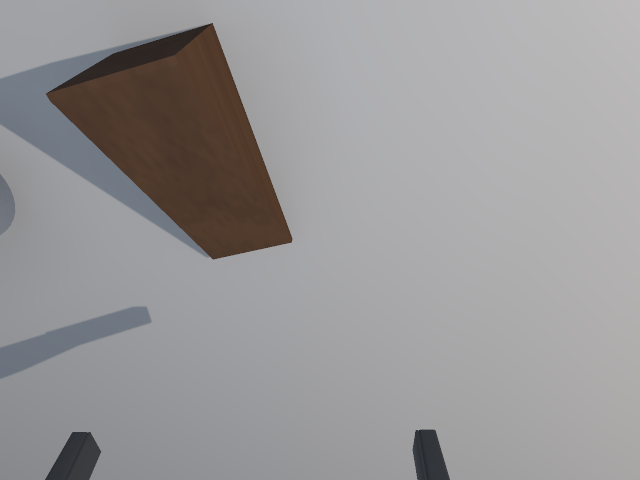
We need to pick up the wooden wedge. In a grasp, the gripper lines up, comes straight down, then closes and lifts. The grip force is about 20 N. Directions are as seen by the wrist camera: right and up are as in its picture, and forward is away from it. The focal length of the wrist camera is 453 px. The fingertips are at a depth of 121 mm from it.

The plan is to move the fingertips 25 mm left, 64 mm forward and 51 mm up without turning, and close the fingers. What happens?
It slips out as the fingers close.

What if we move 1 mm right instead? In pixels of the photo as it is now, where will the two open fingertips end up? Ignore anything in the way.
(99, 441) and (417, 439)

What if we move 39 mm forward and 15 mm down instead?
(150, 435) and (390, 434)

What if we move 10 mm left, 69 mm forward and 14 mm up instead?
(154, 335) and (355, 332)

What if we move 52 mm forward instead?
(162, 381) and (384, 379)

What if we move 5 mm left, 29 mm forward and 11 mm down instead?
(125, 435) and (381, 433)

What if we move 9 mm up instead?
(96, 408) and (413, 405)
